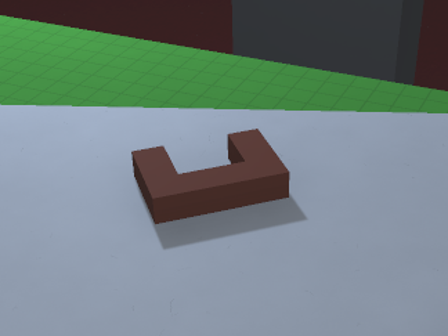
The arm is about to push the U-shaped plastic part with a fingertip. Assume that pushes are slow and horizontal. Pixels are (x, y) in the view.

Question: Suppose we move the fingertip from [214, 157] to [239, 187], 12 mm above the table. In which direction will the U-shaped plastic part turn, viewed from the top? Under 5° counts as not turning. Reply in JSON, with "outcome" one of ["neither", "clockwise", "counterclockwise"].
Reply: {"outcome": "clockwise"}
